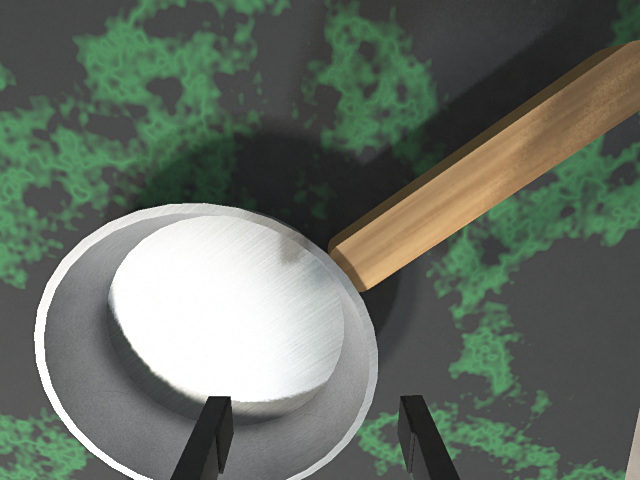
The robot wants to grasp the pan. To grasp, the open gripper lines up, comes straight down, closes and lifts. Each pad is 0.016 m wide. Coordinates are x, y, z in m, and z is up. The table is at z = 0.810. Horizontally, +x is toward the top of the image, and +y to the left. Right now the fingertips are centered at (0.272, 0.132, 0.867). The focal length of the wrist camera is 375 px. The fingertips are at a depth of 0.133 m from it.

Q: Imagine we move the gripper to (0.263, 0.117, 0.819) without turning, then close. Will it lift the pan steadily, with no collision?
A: No.
